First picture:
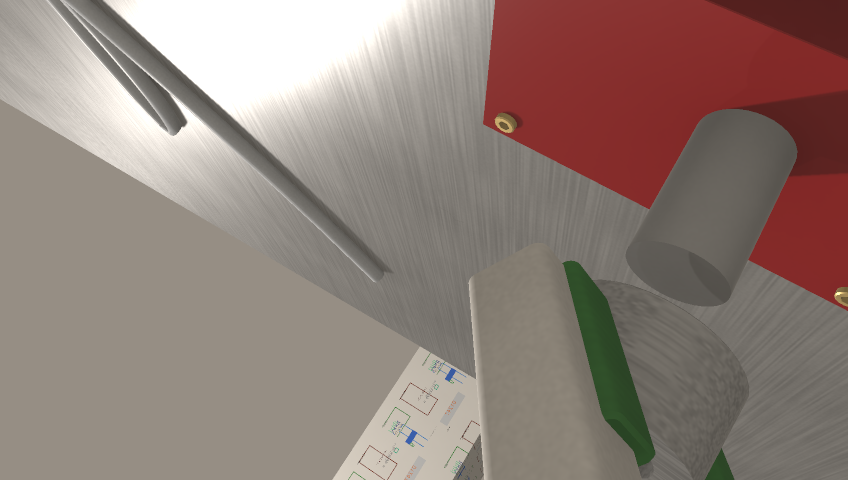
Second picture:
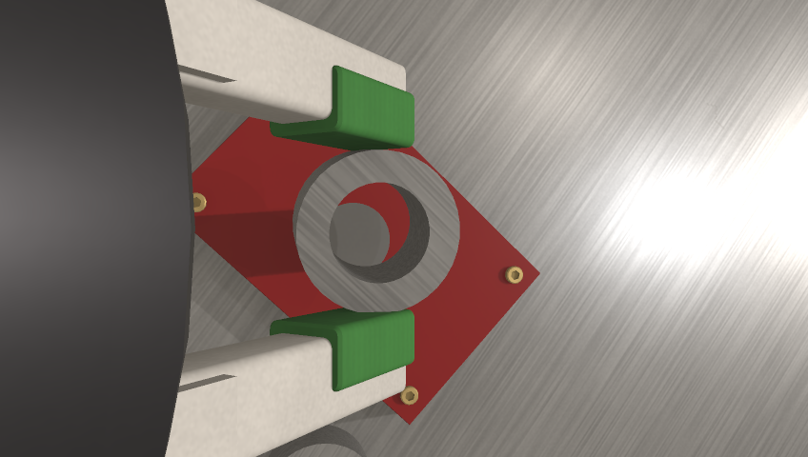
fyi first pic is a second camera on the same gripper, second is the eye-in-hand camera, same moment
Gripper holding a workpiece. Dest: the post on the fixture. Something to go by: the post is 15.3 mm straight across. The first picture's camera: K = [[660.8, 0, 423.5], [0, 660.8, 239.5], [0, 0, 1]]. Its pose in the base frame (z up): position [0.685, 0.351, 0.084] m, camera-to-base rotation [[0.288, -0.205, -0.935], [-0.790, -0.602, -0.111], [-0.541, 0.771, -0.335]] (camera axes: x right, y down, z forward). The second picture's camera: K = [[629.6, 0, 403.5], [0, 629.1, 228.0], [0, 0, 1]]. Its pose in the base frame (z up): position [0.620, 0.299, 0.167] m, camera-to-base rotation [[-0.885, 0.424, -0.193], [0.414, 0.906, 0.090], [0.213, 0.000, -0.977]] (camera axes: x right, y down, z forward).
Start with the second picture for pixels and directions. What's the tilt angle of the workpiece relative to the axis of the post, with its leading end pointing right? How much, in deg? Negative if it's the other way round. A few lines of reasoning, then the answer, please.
Leading end at (366, 222)
10 mm back along its center line: (374, 229)
If it were straight, that would be at (375, 221)
The difference has a component of 0.1 px left
At about 5.59 px/mm, that's 0.1 / 5.59 = 0.0 mm
Its tail end leans asin(0.0 / 10) = 0° that way
Answer: 0

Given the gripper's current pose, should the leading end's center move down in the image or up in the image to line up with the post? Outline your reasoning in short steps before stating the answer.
Leading end at (366, 222), post at (353, 239)
Gap along the axis ≈ 10.6 mm
Pushed straight on, it lands at (358, 222)
Its miss has a component of 16.7 px up in the image
Scale that way ≈ 4.8 px/mm
Offset = 16.7 / 4.8 = 3.5 mm
Answer: Down

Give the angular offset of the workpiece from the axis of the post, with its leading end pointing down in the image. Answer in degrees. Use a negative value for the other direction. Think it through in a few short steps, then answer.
Leading end at (366, 222)
10 mm back along its center line: (374, 229)
If it were straight, that would be at (375, 221)
The difference has a component of 7.2 px down in the image
At about 5.66 px/mm, that's 7.2 / 5.66 = 1.3 mm
Its tail end leans asin(1.3 / 10) = 7° that way, so its leading end points up in the image
Answer: -7
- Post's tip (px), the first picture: (676, 274)
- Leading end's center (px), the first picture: (648, 347)
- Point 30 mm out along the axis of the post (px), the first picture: (579, 458)
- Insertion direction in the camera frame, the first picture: [0.54, -0.77, 0.34]
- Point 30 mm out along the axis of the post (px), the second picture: (378, 242)
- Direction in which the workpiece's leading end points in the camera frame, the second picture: [-0.21, -0.13, 0.97]
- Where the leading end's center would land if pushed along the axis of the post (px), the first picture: (679, 288)

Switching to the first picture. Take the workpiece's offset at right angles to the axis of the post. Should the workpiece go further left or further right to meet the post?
left

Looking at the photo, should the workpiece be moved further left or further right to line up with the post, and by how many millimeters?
Further left, 1.3 mm
